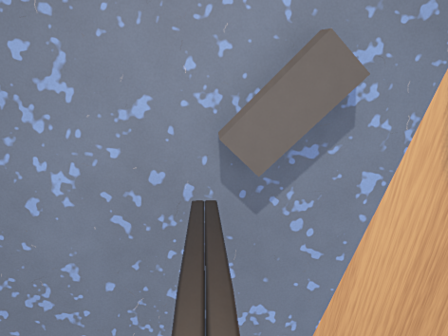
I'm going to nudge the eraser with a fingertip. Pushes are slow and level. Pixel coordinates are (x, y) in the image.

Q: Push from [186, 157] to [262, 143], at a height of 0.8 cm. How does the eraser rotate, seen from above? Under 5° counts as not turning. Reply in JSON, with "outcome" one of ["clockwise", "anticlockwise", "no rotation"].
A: {"outcome": "anticlockwise"}

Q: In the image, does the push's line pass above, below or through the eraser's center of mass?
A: Below it

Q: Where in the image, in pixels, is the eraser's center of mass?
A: [289, 105]

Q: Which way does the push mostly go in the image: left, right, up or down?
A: right
